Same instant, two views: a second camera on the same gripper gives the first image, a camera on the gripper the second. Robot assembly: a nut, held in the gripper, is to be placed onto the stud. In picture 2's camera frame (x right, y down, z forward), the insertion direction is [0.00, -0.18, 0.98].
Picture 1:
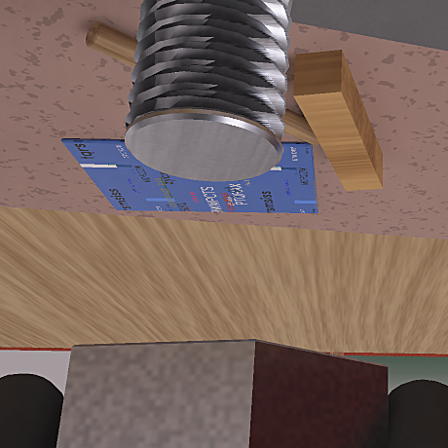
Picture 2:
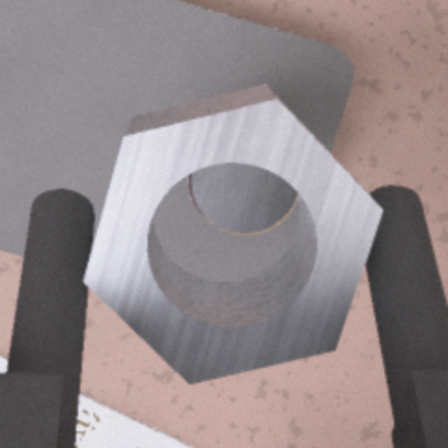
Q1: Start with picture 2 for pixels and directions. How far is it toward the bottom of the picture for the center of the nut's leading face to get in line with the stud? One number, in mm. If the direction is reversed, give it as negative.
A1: 2

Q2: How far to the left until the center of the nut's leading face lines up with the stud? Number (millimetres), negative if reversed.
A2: -5

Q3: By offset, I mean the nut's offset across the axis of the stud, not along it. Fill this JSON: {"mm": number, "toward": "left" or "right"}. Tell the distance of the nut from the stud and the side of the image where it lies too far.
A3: {"mm": 5, "toward": "left"}
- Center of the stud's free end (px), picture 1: [204, 153]
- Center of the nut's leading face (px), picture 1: [225, 368]
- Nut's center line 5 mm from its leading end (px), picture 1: [222, 407]
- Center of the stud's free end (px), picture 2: [245, 180]
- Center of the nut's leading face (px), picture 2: [226, 211]
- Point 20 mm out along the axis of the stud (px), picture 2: [252, 204]
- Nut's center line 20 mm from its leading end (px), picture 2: [231, 245]
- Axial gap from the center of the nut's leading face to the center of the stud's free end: 31 mm
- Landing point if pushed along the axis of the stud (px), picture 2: [219, 173]
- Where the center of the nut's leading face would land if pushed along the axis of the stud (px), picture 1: [241, 158]
